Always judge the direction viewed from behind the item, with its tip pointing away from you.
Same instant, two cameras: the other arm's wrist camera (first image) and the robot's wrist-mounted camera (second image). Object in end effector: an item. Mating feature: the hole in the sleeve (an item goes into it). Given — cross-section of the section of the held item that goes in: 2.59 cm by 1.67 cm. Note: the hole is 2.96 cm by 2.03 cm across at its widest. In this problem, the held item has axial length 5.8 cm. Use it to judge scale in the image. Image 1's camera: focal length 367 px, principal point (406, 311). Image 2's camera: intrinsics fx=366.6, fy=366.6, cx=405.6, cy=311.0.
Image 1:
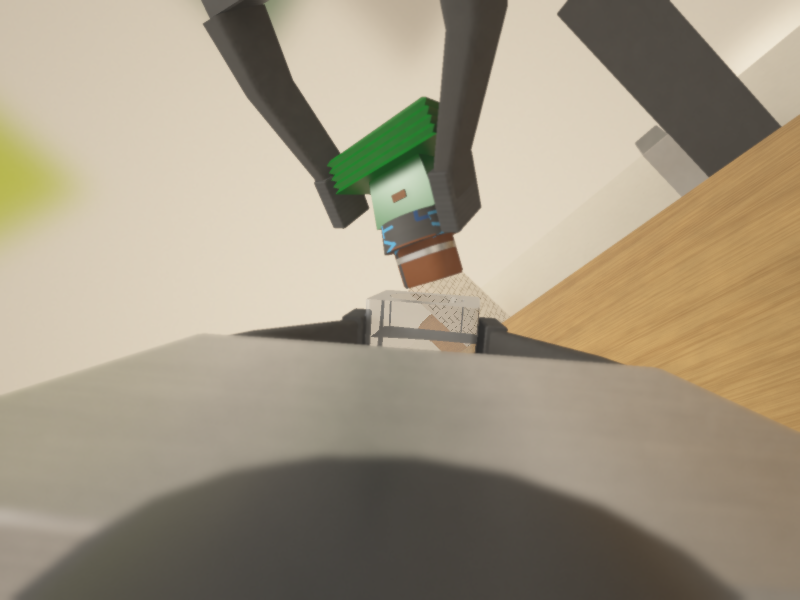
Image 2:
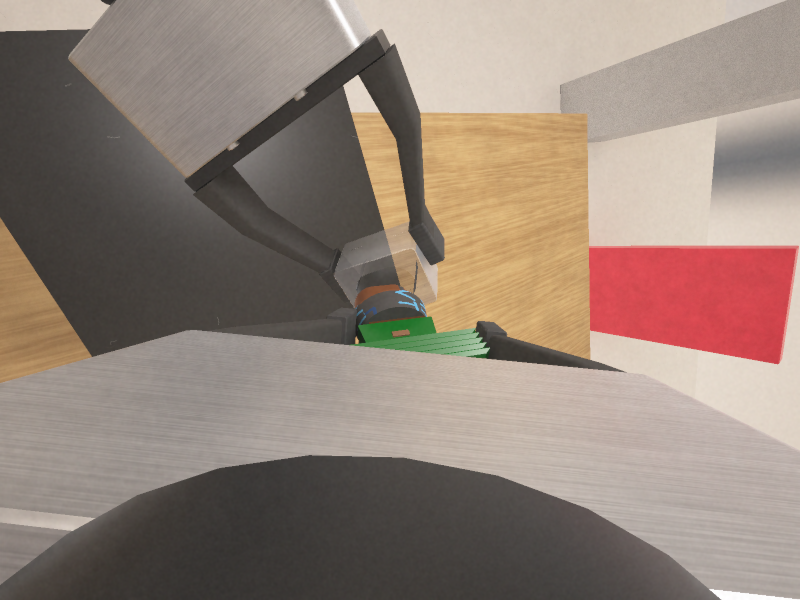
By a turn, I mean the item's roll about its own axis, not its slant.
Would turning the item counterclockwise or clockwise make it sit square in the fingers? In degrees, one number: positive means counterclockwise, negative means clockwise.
-1

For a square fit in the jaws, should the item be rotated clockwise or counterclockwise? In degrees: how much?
1 degree clockwise
